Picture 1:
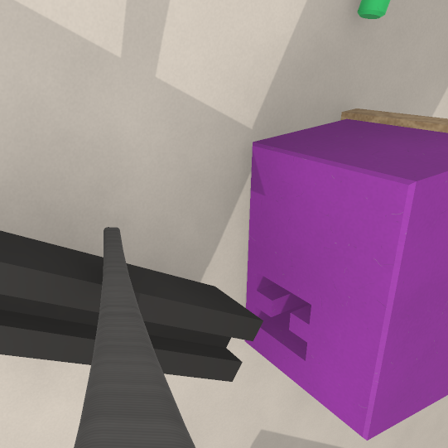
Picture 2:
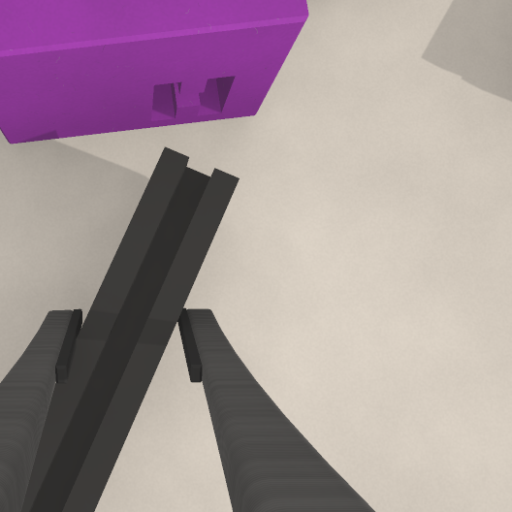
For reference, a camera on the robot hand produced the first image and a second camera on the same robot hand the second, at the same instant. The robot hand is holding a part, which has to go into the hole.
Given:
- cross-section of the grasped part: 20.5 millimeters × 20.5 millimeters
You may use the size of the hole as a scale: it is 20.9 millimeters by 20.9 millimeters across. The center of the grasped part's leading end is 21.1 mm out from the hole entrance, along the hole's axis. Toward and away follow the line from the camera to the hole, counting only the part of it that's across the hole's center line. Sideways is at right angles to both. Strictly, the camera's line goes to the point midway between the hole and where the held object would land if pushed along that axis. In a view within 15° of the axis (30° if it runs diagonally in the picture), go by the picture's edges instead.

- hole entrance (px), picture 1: (280, 315)
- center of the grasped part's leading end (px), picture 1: (223, 331)
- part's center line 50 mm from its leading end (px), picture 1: (89, 305)
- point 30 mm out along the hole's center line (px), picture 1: (203, 346)
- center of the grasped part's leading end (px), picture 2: (196, 176)
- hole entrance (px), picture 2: (190, 100)
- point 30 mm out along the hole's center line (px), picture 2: (205, 205)
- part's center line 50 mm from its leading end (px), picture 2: (121, 344)
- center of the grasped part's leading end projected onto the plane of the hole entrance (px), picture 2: (186, 103)
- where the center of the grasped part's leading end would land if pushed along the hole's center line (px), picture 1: (276, 310)

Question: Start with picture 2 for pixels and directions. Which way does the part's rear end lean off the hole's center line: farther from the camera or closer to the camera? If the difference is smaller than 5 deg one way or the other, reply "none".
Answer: closer

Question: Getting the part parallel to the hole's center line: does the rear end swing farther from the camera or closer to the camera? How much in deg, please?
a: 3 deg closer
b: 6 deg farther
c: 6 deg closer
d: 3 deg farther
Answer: b

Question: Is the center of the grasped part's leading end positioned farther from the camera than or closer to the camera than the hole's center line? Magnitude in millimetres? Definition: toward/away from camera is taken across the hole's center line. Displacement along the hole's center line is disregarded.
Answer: farther, 1.6 mm

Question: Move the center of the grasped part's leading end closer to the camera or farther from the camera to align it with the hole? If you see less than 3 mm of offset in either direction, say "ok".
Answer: ok
